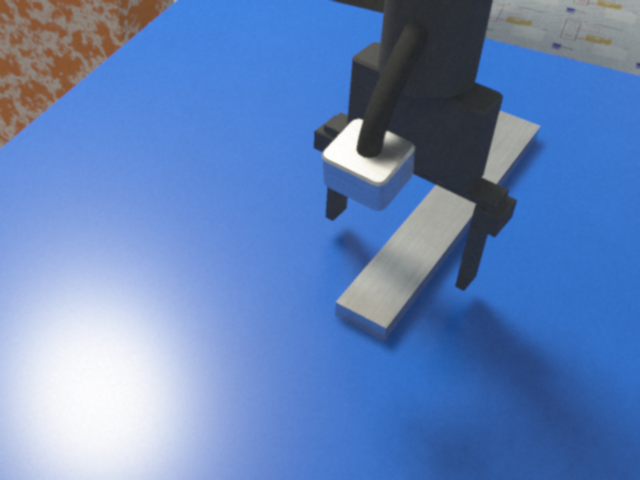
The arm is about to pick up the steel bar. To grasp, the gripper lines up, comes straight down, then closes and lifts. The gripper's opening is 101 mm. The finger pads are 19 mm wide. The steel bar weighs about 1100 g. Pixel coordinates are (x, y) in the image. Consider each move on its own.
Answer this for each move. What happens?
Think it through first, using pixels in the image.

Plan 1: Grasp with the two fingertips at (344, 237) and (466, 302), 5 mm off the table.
Way in: clear.
The fingers overlap it by 9 mm from their tips.
Width at the pads: 38 mm
Once gripped, the pads press on it head-on.
Weight: about 1100 g
Center of mass: (450, 209), 74 mm horizontally from the middle of where it's gripped
That's more twist than the pads can resist.
Answer: It swings in the fingers, since they grip too far from its center of mass.

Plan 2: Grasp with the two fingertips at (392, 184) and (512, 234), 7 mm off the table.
Way in: clear.
The fingers overlap it by 7 mm from their tips.
Width at the pads: 37 mm
Once gripped, the pads press on it head-on.
Weight: about 1100 g
Center of mass: (450, 209), 1 mm horizontally from the middle of where it's gripped
The pads can hold that.
Answer: It's held firmly, and lifts cleanly.

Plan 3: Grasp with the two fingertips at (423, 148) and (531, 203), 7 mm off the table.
Way in: clear.
The fingers overlap it by 7 mm from their tips.
Width at the pads: 39 mm
Once gripped, the pads press on it about 5° from head-on.
Weight: about 1100 g
Center of mass: (450, 209), 50 mm horizontally from the middle of where it's gripped
That's more twist than the pads can resist.
Answer: It swings in the fingers, since they grip too far from its center of mass.

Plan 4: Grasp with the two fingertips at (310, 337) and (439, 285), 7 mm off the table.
Way in: clear.
The fingers overlap it by 7 mm from their tips.
They meet a corner or a slope.
That's too steep for friction to hold.
Answer: It slips out as the fingers close.

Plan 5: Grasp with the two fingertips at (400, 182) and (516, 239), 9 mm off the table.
Way in: clear.
The fingers overlap it by 5 mm from their tips.
Width at the pads: 38 mm
Once gripped, the pads press on it head-on.
Weight: about 1100 g
Center of mass: (450, 209), 0 mm horizontally from the middle of where it's gripped
The pads can hold that.
Answer: It's held firmly, and lifts cleanly.

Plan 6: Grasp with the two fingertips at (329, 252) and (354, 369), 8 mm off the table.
Way in: clear.
The fingers overlap it by 6 mm from their tips.
They meet a corner or a slope.
That's too steep for friction to hold.
Answer: It slips out as the fingers close.
